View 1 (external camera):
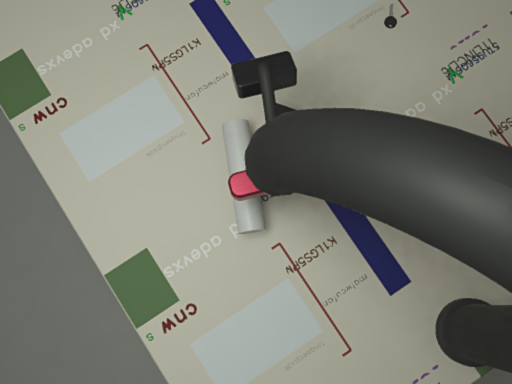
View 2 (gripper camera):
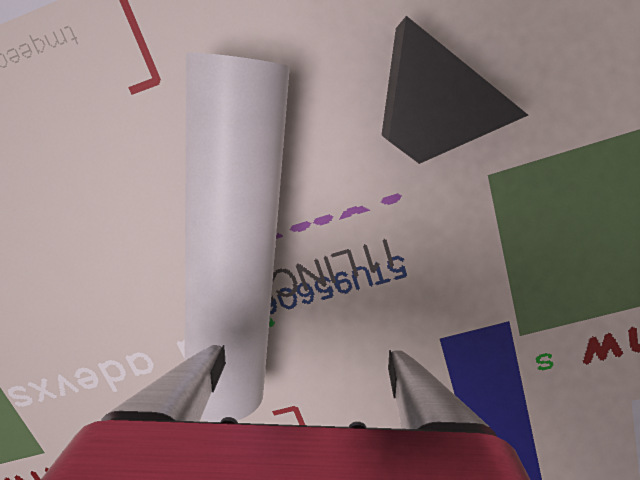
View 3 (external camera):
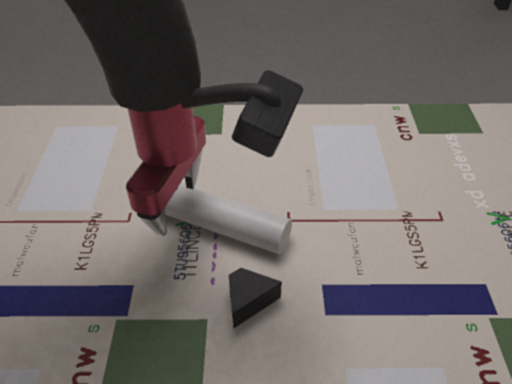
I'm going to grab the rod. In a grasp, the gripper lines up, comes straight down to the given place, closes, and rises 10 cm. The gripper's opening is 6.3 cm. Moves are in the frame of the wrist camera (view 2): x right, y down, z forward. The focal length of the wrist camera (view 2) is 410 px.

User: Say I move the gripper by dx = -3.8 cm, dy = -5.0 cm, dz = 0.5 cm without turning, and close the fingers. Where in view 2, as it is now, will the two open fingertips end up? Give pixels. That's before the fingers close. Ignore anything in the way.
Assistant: (133, 224) and (290, 227)

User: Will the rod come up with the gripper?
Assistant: No

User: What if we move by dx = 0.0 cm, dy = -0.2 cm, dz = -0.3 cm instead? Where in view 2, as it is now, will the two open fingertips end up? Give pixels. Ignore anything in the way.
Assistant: (223, 352) and (389, 357)

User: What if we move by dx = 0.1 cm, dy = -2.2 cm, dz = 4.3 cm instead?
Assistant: (247, 285) and (376, 288)

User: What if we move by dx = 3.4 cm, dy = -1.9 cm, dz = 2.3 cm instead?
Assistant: (313, 296) and (456, 299)
